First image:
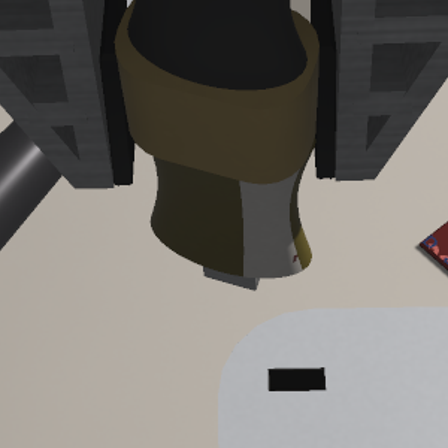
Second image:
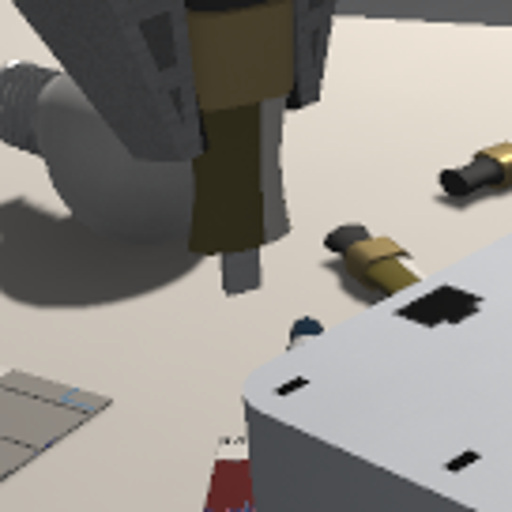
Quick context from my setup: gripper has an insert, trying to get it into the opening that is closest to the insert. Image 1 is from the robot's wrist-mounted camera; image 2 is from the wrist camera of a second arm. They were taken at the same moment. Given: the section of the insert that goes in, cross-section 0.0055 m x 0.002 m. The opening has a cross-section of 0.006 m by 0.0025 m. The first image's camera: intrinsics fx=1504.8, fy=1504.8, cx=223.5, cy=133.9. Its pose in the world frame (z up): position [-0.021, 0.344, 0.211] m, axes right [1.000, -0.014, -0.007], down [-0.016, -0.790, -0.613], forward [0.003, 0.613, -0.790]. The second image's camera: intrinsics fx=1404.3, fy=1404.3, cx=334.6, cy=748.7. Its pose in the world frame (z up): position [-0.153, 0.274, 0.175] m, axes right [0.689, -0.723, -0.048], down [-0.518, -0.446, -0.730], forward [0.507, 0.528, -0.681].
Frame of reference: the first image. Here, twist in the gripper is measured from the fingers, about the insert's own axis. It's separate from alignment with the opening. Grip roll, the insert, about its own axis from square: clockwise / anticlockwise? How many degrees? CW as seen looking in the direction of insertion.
clockwise, 19 deg
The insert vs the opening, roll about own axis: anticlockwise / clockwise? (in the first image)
clockwise
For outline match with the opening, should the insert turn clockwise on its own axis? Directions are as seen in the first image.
no
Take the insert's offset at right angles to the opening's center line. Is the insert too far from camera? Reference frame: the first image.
Yes
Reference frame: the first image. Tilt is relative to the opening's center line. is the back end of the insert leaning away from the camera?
no
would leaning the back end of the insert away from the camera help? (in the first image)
yes
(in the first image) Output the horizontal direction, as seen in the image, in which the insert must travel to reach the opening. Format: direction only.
right
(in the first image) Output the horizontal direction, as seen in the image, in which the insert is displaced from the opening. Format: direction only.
left
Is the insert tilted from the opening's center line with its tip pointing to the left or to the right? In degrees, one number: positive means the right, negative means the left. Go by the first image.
1
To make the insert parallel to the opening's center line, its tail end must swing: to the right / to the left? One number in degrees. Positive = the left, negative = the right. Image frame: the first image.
-1
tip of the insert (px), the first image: (233, 275)
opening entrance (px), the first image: (296, 379)
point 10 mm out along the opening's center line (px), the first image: (299, 333)
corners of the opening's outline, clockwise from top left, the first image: (269, 369), (323, 368), (324, 389), (269, 390)
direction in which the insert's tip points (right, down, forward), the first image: [0.04, 0.51, 0.86]
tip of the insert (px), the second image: (241, 289)
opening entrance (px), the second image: (291, 386)
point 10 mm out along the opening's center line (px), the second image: (287, 328)
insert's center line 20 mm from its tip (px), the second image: (237, 160)
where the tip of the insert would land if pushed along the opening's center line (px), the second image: (252, 399)
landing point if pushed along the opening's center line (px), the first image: (233, 365)
